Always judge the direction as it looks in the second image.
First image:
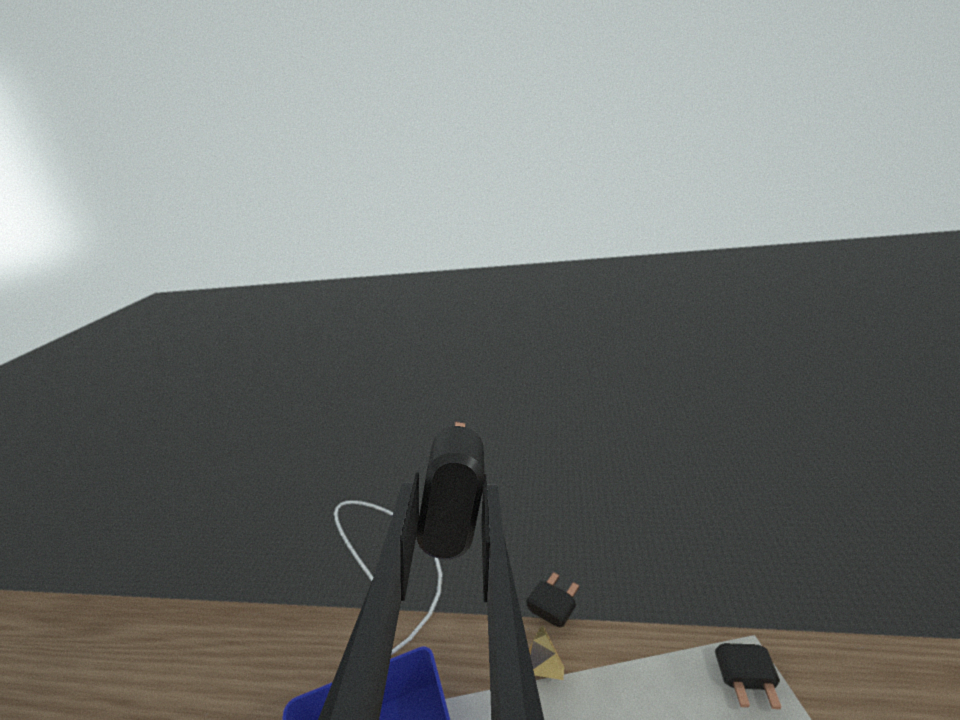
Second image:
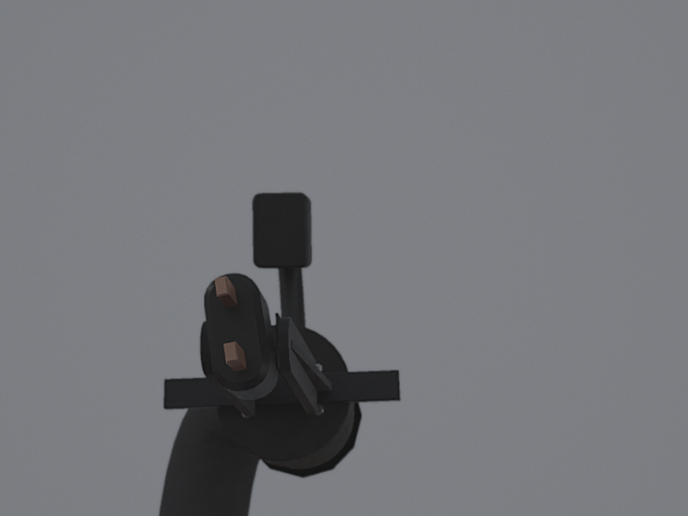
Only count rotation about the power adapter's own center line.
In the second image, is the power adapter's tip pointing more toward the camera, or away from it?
toward
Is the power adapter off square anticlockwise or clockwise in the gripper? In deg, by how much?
8° anticlockwise
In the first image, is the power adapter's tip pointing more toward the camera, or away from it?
away
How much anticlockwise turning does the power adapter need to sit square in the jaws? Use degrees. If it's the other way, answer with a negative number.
-8
